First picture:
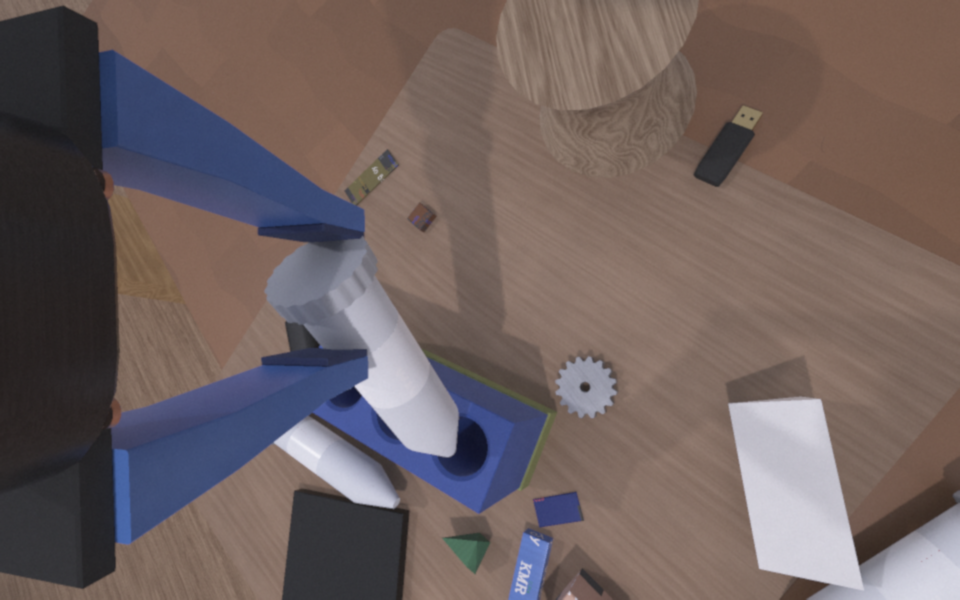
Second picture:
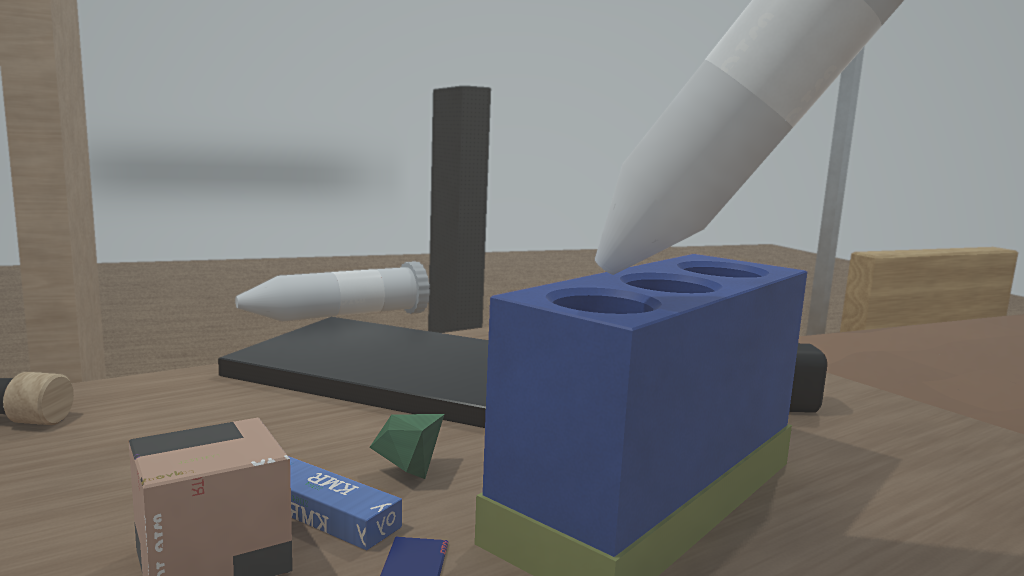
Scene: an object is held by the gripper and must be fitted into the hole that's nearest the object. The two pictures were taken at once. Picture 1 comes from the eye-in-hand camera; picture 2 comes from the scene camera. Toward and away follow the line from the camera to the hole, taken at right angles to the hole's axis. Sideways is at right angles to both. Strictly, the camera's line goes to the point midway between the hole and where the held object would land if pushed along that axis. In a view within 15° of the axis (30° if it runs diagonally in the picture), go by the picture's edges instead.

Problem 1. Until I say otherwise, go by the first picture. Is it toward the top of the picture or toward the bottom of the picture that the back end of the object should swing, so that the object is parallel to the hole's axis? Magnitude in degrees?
down, 33 degrees
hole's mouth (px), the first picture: (459, 446)
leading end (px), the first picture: (448, 450)
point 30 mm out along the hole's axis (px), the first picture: (430, 455)
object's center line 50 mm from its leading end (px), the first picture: (406, 391)
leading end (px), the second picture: (604, 266)
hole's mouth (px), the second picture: (603, 299)
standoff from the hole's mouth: 9.4 mm
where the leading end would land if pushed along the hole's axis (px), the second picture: (602, 298)
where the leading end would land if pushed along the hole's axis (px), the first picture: (457, 447)
